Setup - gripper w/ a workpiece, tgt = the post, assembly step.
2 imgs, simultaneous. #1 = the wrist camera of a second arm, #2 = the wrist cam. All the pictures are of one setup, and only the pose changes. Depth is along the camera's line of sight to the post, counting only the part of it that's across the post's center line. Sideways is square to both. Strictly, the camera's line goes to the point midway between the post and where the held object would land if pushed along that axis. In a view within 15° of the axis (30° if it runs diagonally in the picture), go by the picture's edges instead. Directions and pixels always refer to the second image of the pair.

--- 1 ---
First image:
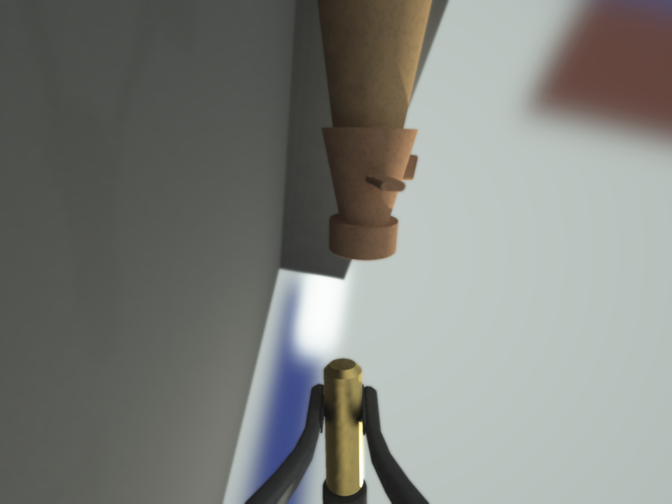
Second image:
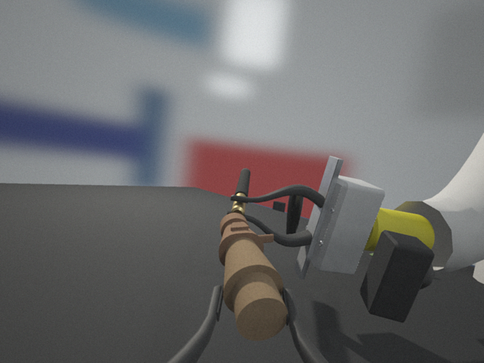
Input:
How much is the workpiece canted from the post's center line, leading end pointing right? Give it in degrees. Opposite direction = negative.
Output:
-13
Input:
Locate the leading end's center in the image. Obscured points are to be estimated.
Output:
[233, 225]
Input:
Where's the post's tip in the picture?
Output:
[237, 214]
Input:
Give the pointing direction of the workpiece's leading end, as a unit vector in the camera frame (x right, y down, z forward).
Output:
[-0.17, -0.28, 0.95]
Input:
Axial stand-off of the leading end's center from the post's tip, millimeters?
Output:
35 mm

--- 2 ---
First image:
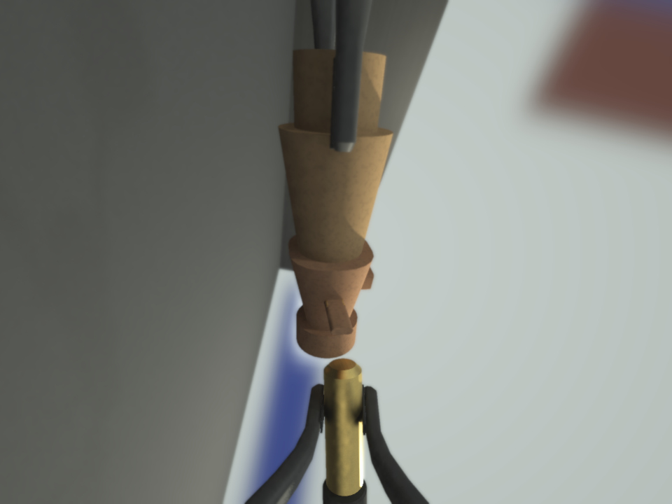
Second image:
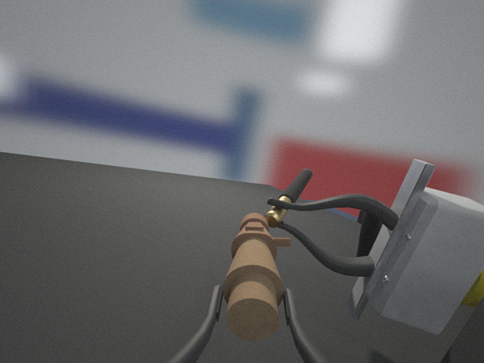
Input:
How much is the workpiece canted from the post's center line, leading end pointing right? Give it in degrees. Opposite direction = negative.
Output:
-17
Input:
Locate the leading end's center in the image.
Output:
[254, 225]
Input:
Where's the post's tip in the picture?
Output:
[271, 221]
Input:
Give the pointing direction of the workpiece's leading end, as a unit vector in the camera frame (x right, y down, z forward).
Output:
[0.06, -0.27, 0.96]
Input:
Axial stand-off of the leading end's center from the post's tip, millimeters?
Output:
5 mm

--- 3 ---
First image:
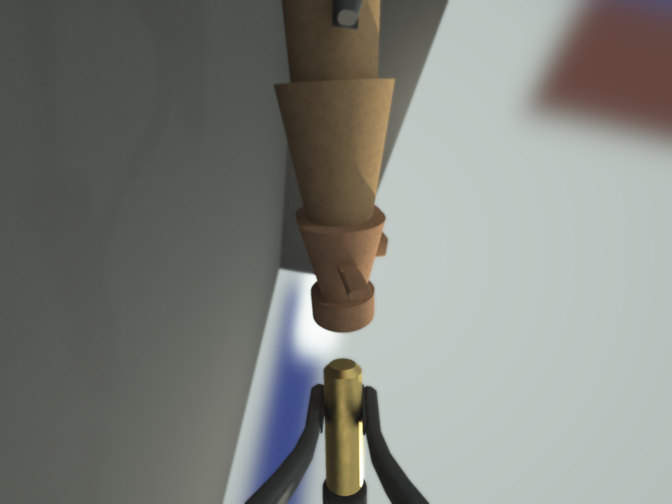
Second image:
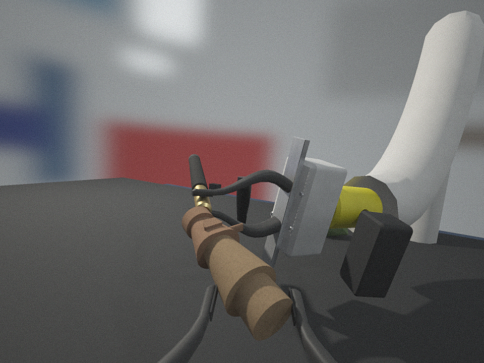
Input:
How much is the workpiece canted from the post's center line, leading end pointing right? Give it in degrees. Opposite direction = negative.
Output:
-18
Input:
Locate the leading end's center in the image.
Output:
[196, 219]
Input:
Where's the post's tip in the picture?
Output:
[204, 211]
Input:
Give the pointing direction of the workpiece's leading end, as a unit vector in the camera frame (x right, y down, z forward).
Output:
[-0.53, -0.37, 0.76]
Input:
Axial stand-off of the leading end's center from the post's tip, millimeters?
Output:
14 mm

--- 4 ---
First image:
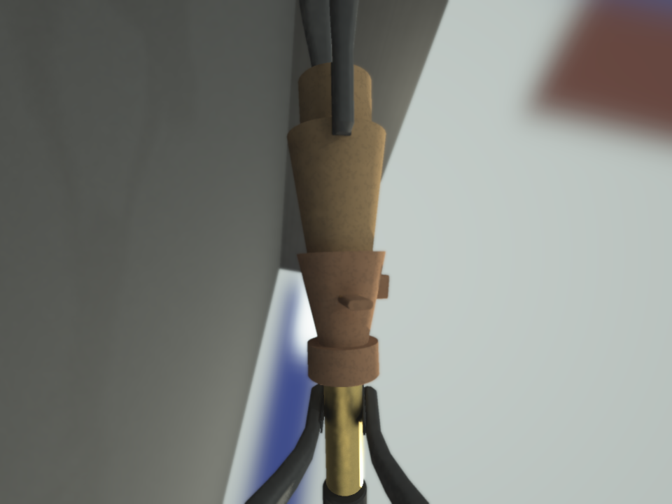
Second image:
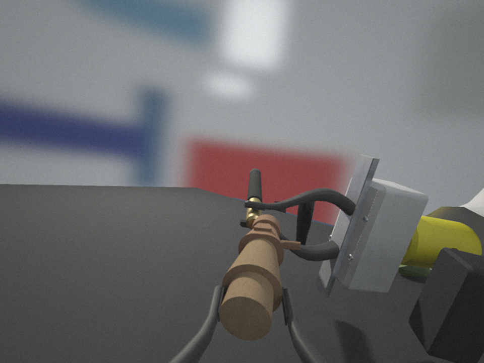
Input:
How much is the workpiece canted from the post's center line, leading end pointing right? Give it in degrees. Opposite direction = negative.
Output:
8
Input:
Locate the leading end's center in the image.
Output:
[266, 227]
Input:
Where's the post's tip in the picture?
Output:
[253, 223]
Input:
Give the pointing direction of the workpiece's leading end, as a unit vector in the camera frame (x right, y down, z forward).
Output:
[0.20, -0.26, 0.94]
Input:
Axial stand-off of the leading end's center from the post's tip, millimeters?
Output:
2 mm
